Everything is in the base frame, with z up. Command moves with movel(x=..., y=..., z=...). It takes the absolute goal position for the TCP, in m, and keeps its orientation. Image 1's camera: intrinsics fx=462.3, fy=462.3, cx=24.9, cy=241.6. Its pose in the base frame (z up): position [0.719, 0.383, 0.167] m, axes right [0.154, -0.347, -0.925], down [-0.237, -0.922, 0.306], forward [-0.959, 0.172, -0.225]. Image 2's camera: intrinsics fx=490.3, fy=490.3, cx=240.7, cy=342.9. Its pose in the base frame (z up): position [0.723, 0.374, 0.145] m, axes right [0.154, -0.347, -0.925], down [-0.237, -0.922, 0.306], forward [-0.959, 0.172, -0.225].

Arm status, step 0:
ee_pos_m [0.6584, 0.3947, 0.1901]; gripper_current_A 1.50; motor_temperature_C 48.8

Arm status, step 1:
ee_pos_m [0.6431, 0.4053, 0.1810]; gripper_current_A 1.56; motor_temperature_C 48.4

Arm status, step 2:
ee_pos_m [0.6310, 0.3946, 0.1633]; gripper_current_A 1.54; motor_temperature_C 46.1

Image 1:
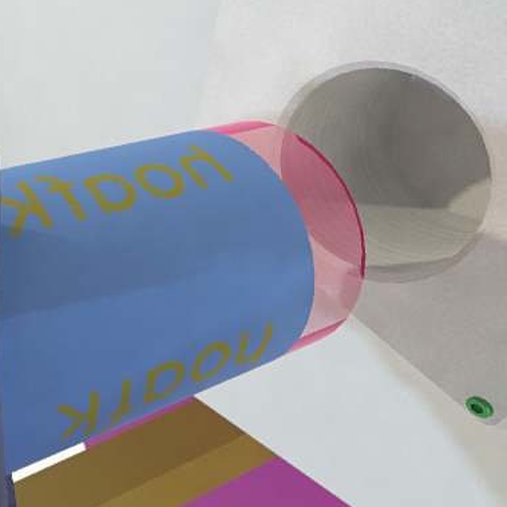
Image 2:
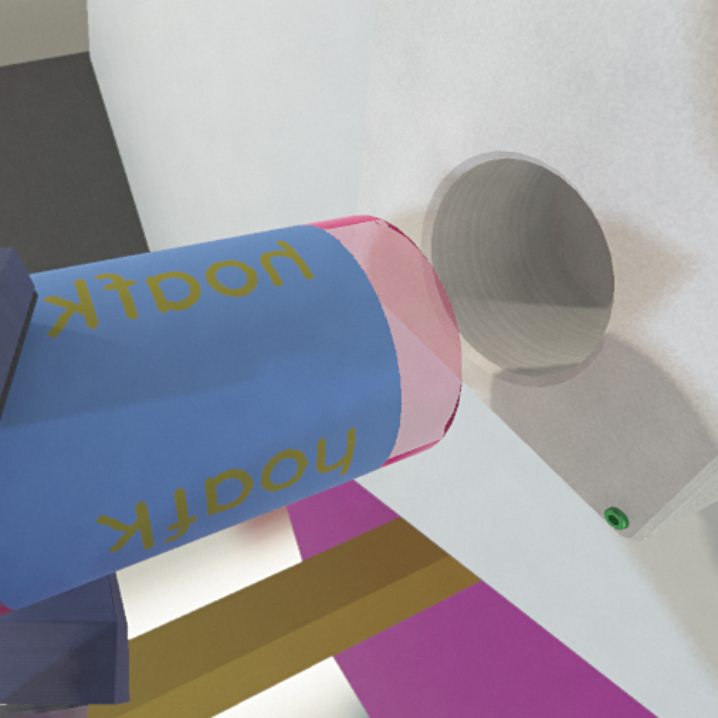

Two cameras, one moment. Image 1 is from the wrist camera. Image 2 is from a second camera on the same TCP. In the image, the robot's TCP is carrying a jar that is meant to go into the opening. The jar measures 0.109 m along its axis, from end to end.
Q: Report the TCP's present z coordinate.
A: 0.1633

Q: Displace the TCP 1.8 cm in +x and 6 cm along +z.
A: movel(x=0.6490, y=0.3946, z=0.2233)

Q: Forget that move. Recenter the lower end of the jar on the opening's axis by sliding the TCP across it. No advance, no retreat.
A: movel(x=0.6274, y=0.3989, z=0.1633)

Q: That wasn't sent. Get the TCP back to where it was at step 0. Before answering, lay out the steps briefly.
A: Now at [0.6310, 0.3946, 0.1633]
Move by [0.0274, 0.0001, 0.0268]
x: 0.6310 + 0.0274 = 0.6584
y: 0.3946 + 0.0001 = 0.3947
z: 0.1633 + 0.0268 = 0.1901
Answer: movel(x=0.6584, y=0.3947, z=0.1901)
